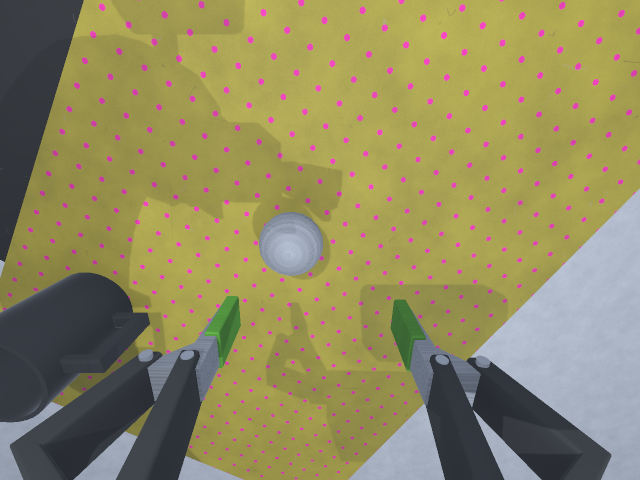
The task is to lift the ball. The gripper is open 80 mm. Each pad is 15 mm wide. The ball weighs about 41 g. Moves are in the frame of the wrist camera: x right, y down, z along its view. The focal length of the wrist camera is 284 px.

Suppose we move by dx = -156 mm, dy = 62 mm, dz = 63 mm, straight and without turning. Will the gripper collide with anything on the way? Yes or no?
Yes

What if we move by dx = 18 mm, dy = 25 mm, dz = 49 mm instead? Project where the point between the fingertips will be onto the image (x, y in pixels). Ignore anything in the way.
(343, 330)

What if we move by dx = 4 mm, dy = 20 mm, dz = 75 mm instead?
(322, 313)

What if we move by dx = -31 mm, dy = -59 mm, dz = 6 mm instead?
(259, 201)

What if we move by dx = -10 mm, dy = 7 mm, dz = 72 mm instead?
(304, 297)

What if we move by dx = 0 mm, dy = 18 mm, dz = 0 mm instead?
(316, 347)

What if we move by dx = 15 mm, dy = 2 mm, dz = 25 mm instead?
(341, 306)

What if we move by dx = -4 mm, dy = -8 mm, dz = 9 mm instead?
(308, 294)

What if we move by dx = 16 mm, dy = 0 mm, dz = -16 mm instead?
(350, 321)
